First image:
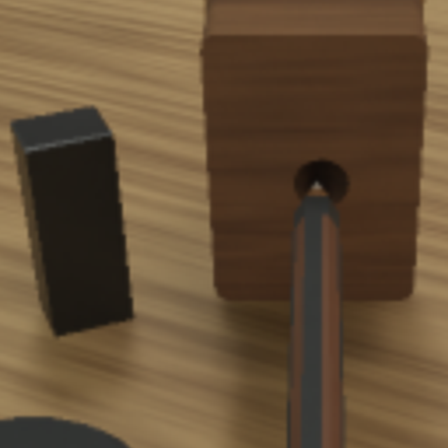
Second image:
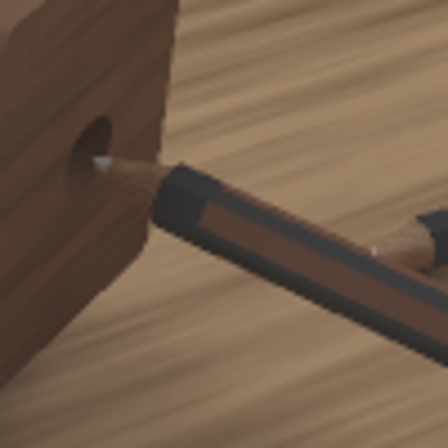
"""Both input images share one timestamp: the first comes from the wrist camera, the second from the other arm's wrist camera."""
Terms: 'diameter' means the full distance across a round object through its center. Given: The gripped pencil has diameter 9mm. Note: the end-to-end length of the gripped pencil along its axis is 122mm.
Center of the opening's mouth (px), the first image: x=321, y=184
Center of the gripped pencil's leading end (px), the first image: x=316, y=185
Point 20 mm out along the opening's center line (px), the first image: x=321, y=237
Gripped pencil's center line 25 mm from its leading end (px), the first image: x=316, y=252
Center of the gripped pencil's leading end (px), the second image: x=93, y=159
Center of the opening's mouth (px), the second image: x=88, y=155
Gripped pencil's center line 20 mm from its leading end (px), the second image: x=227, y=222
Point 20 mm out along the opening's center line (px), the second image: x=221, y=218
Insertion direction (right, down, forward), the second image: [-0.82, -0.36, 0.45]
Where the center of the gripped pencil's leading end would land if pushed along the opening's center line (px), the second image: x=84, y=155
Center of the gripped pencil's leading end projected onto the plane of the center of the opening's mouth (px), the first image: x=316, y=181

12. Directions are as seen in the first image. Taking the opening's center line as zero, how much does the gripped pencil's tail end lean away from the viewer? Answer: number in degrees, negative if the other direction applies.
0

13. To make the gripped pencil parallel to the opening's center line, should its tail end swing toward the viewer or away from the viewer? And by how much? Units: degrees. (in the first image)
0°

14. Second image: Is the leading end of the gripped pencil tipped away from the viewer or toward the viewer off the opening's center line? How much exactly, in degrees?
0°
